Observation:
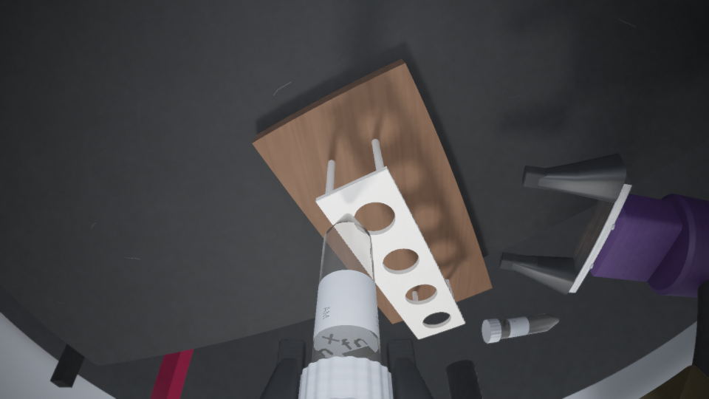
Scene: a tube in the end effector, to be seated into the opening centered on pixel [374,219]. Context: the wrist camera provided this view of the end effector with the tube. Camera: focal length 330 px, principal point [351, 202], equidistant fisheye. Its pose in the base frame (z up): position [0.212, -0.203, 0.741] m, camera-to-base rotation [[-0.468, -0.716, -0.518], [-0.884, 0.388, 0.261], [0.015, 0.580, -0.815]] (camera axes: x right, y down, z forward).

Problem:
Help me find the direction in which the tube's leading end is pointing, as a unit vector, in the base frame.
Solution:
[-0.07, 0.02, -1.00]
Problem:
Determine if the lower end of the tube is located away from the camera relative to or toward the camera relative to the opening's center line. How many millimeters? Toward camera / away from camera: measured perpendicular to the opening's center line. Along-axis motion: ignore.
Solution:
Toward, 9 mm
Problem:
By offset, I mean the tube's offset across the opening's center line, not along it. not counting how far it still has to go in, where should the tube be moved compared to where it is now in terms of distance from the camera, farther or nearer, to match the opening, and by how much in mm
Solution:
farther, 9 mm
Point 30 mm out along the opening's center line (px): [378, 254]
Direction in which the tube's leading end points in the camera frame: [0.00, -0.52, 0.85]
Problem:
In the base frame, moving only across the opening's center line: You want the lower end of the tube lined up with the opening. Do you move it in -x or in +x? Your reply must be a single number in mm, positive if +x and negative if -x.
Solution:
-14
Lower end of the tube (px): [347, 217]
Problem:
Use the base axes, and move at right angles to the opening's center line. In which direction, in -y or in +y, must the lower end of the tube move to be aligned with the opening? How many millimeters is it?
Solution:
-y, 11 mm
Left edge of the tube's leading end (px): [342, 218]
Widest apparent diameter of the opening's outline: 42 px
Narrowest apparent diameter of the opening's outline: 33 px
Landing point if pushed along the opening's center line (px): [347, 209]
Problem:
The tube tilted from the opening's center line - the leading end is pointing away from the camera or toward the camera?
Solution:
Away
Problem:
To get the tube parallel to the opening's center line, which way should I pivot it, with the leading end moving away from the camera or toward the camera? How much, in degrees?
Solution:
Toward, 4 degrees
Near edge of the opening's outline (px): [374, 202]
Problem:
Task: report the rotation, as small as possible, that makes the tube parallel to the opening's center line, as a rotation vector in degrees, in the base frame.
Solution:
[-1, -4, 0]
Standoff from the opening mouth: 8 mm
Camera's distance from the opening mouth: 19.9 cm
